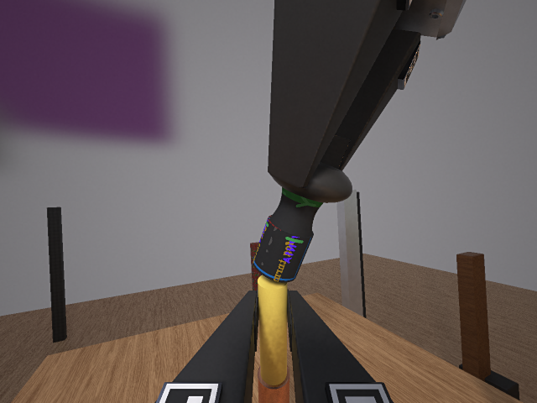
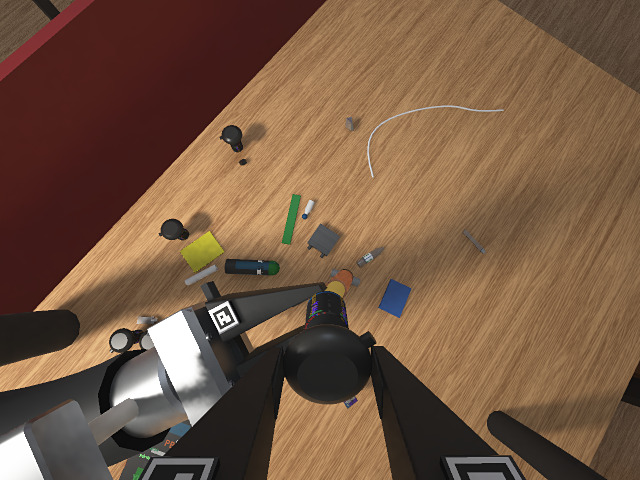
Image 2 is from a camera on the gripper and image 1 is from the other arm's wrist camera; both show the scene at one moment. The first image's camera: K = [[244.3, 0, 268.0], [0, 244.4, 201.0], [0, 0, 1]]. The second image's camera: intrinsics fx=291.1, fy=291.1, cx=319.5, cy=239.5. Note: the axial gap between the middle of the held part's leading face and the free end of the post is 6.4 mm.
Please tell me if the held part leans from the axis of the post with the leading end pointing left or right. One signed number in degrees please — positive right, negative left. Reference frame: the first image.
-19
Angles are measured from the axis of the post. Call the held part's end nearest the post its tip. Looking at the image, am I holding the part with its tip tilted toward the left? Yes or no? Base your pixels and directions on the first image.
Yes
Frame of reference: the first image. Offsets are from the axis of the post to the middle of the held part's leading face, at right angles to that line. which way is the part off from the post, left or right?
right
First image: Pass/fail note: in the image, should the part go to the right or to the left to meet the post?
To the left
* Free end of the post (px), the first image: (272, 280)
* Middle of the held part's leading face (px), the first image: (274, 267)
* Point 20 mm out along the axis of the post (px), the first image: (272, 244)
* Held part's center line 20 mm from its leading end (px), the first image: (287, 233)
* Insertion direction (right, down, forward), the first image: [0.01, 0.96, 0.27]
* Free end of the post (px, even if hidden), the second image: (324, 305)
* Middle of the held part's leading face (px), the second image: (326, 308)
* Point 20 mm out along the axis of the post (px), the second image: (319, 313)
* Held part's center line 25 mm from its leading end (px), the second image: (326, 332)
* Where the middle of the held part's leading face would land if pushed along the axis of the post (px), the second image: (327, 305)
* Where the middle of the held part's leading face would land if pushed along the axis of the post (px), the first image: (274, 278)
